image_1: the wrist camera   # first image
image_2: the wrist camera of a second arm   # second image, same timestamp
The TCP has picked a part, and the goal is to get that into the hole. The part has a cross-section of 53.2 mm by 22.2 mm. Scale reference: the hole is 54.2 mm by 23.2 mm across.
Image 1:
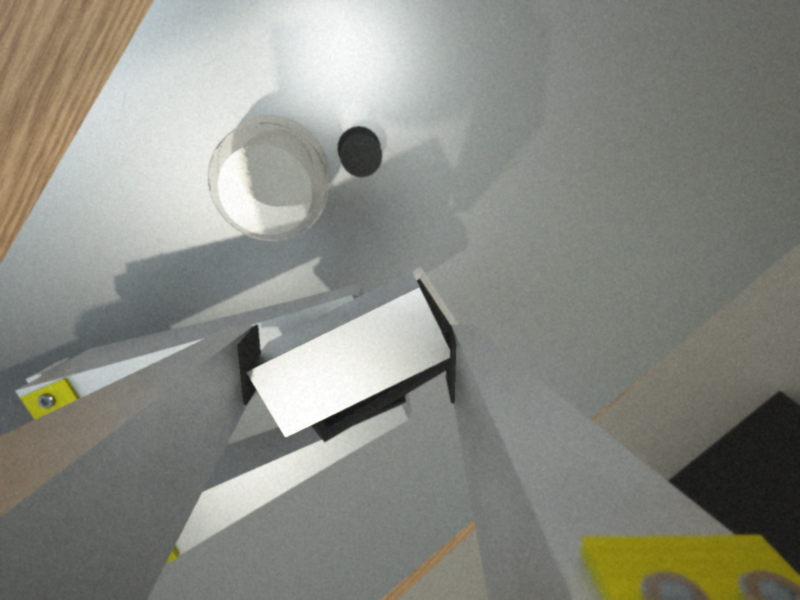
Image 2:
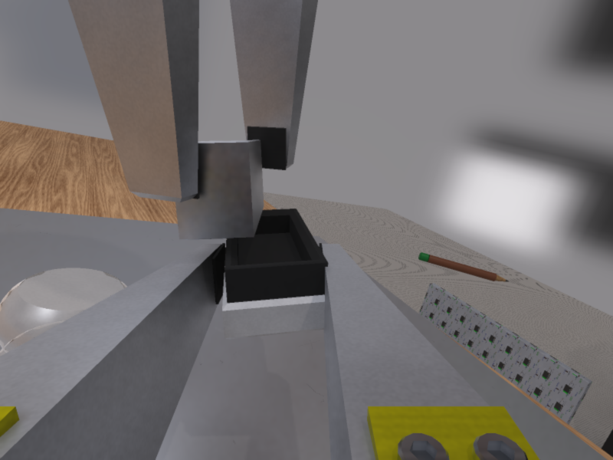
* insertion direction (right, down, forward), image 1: [0.00, -0.27, 0.96]
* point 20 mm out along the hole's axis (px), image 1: (365, 393)
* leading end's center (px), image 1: (354, 335)
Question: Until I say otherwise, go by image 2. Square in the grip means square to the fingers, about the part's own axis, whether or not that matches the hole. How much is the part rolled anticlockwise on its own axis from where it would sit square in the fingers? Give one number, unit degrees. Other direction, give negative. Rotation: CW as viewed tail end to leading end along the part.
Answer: 26
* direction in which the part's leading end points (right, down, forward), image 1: [-0.06, -0.22, 0.97]
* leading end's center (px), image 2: (229, 220)
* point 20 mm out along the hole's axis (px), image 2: (267, 178)
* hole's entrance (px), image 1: (370, 368)
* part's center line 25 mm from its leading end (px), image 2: (224, 150)
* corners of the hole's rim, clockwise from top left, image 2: (236, 213), (289, 210), (313, 257), (237, 262)
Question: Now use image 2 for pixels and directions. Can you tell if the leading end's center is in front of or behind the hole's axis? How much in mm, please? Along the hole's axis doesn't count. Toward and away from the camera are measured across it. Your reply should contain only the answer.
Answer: behind, 3.2 mm
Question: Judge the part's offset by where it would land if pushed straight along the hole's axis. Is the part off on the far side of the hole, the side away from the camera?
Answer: Yes
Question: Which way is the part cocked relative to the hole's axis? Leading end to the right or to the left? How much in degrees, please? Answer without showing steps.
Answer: right, 1 degree
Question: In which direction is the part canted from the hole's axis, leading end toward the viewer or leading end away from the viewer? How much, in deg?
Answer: toward, 5 degrees
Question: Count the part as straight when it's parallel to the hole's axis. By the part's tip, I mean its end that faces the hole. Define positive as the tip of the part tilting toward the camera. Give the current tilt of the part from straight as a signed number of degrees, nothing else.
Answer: 5
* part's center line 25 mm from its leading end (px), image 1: (351, 360)
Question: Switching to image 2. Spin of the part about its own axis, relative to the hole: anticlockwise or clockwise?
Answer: clockwise
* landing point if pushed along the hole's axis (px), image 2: (230, 230)
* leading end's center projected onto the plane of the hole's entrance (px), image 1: (355, 331)
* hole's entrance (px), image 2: (268, 231)
